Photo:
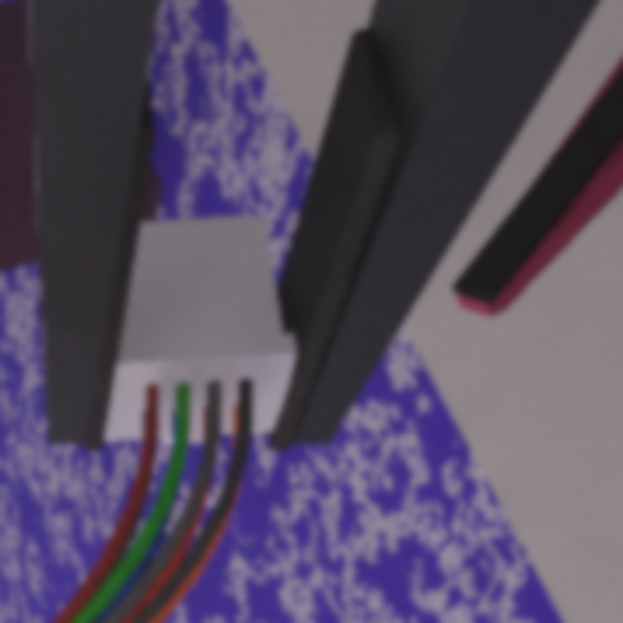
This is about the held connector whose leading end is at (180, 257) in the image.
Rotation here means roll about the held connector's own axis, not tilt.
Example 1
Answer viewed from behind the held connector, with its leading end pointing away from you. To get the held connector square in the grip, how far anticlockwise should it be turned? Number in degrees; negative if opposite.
-4
